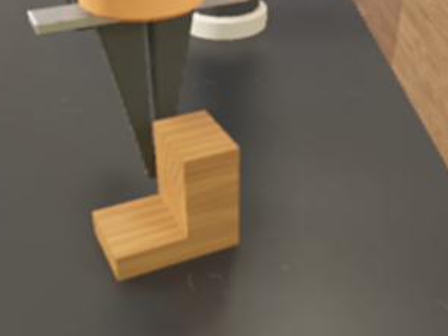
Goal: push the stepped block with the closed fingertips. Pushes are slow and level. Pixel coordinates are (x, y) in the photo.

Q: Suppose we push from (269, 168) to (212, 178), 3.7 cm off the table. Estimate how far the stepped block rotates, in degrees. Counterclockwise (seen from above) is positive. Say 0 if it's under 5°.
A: 0
